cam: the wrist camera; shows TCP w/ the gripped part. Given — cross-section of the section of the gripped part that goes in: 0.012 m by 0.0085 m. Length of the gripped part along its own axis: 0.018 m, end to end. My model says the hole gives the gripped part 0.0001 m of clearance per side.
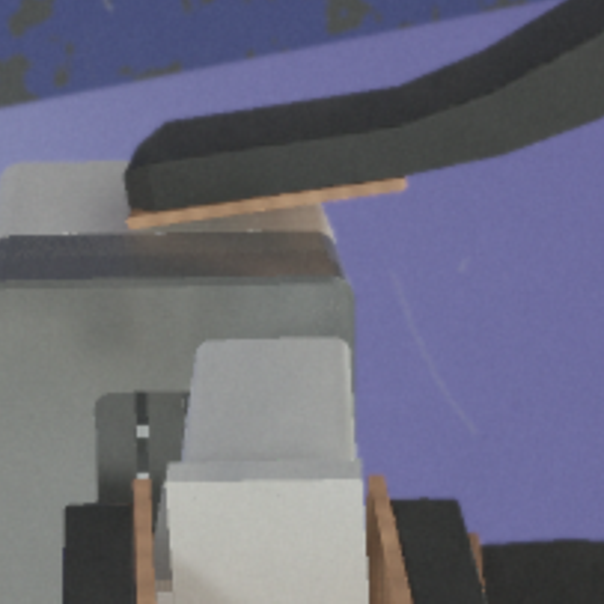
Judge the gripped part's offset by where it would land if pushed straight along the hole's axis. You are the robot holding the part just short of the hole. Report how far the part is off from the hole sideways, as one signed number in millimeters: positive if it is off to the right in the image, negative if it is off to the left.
+6.6 mm
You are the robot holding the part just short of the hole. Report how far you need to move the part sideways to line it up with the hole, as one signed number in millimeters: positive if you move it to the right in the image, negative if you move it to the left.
-6.6 mm
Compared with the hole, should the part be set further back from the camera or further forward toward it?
Further back
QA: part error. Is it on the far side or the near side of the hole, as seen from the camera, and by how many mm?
Near side, 5.4 mm
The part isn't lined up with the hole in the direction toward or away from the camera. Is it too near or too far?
Too near
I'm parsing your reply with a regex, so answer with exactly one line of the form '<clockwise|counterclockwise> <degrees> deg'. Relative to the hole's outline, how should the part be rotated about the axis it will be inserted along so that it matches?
clockwise 3 deg
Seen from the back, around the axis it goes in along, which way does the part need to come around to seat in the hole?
Clockwise
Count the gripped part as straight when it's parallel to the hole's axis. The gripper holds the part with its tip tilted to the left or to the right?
The tip is tilted to the right.
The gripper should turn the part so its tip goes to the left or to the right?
So the tip goes to the left.
